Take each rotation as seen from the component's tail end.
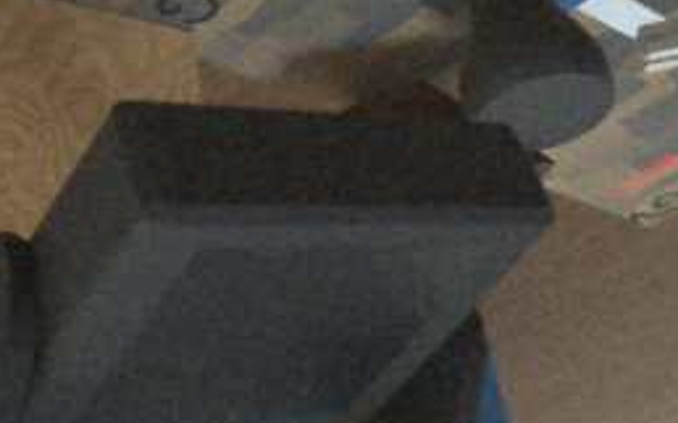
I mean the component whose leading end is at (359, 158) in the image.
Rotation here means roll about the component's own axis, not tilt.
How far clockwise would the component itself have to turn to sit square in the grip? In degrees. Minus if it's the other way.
-7
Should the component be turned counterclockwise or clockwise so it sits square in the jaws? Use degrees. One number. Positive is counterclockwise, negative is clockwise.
+7
